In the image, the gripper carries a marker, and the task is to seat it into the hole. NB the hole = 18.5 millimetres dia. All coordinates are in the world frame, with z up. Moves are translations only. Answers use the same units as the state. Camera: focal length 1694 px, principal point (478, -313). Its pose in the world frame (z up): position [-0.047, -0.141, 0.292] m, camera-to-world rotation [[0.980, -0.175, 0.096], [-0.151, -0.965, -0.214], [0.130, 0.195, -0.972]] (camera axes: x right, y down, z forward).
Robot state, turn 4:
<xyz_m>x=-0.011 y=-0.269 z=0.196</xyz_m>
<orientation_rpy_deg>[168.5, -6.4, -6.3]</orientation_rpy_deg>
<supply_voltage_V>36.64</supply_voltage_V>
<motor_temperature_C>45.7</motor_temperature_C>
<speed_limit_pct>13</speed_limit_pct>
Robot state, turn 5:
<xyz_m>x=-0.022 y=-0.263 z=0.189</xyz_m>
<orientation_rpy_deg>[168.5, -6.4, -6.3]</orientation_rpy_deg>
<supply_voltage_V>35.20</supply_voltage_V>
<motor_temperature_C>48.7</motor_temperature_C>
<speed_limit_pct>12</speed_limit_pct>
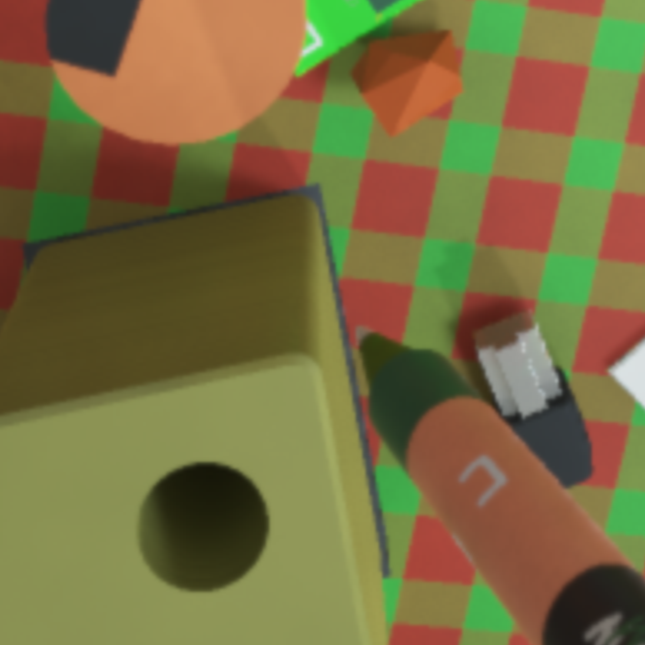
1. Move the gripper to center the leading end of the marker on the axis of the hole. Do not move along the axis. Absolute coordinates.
x=-0.048 y=-0.287 z=0.193
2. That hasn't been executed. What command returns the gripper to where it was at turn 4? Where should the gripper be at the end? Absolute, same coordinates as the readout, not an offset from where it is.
x=-0.011 y=-0.269 z=0.196
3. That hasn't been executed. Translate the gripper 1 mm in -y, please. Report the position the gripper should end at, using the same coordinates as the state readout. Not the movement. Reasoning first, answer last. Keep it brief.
Now at x=-0.022 y=-0.263 z=0.189
Move by x=0.000 y=-0.001 z=0.000
x: -0.022 + 0.000 = -0.022
y: -0.263 - 0.001 = -0.264
z: 0.189 + 0.000 = 0.189
Final answer: x=-0.022 y=-0.264 z=0.189
